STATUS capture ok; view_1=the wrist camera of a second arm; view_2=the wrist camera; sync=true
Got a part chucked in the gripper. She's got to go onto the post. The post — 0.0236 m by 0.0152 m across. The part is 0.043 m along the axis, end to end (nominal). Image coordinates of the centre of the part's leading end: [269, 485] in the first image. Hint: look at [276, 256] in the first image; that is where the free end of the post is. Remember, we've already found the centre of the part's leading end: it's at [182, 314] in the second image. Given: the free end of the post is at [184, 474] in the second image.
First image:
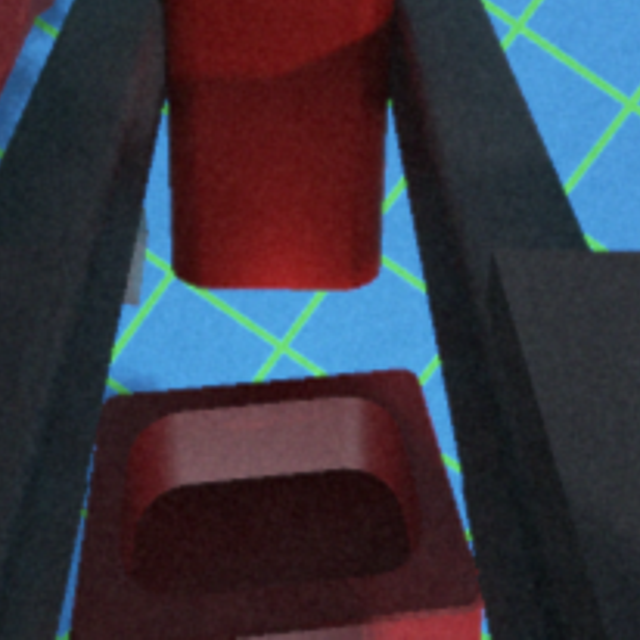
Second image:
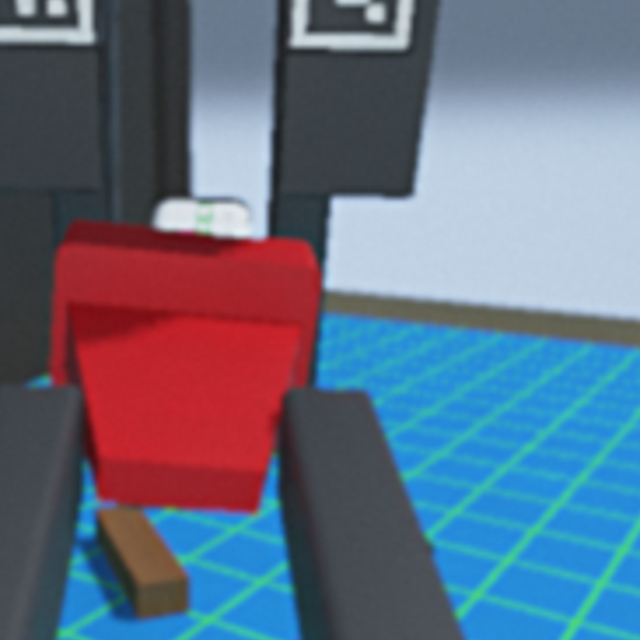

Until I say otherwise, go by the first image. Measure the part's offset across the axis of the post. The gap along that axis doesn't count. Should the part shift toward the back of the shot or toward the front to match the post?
Toward the back
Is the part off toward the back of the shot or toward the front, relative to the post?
Toward the front
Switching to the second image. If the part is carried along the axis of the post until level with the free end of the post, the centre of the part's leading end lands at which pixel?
[183, 306]
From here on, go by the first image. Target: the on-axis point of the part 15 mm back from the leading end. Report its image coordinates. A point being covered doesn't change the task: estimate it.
[274, 612]
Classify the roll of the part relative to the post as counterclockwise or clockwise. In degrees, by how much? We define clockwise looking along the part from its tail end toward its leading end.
Clockwise, 5°
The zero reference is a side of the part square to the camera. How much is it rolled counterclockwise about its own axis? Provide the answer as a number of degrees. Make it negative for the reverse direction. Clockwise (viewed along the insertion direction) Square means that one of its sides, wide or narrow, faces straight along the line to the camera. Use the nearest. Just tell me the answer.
-2
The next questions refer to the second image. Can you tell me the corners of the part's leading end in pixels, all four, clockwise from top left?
[67, 217], [313, 241], [288, 403], [58, 383]
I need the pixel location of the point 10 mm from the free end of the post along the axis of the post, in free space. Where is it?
[181, 512]
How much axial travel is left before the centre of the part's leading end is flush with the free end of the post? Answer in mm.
3 mm
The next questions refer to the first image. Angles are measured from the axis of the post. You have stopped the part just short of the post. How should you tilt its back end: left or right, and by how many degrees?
Left, 2°
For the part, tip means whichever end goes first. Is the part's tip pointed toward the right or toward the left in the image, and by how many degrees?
Toward the left, 2°
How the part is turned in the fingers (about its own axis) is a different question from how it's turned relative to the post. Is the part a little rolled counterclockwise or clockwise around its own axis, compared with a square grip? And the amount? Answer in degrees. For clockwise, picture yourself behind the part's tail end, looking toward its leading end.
Clockwise, 5°
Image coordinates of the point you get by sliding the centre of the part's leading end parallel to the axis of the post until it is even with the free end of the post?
[269, 460]
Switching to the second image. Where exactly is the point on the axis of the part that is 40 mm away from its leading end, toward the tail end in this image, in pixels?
[180, 471]
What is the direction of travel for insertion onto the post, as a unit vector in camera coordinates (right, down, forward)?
[0.02, -0.37, 0.93]
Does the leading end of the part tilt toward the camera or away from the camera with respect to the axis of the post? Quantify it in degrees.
0°
